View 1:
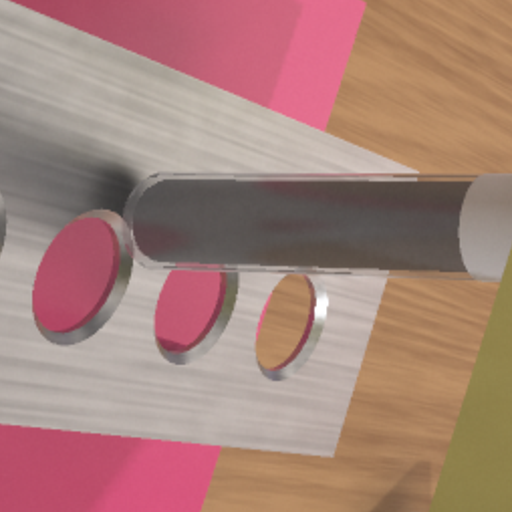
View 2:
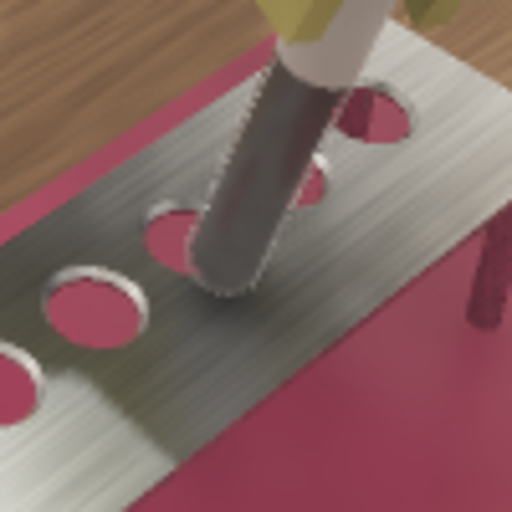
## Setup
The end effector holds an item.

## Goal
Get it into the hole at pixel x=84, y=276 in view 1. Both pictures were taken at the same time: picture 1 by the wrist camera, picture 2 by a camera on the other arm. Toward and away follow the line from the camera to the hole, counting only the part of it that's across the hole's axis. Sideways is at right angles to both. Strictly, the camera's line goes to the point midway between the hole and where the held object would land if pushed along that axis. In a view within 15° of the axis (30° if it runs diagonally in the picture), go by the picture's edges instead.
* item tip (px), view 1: (151, 220)
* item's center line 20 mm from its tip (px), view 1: (306, 223)
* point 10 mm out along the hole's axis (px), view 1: (157, 298)
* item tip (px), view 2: (219, 266)
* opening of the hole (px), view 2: (191, 236)
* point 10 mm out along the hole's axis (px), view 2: (201, 181)
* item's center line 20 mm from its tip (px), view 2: (265, 168)
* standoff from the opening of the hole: 2.7 mm
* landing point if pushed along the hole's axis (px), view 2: (216, 281)
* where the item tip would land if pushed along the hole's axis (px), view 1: (132, 215)

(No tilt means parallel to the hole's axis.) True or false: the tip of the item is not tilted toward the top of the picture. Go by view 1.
True

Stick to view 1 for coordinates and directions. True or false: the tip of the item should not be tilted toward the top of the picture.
False

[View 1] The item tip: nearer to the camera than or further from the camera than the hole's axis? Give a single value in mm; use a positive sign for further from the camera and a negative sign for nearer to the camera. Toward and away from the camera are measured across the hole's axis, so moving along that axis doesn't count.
3.6

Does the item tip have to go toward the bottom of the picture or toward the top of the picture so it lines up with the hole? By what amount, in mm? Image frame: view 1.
down, 7.2 mm

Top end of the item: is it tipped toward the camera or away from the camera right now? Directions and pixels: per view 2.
toward

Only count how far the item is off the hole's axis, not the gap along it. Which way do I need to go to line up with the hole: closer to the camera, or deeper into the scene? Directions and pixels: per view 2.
Deeper into the scene.
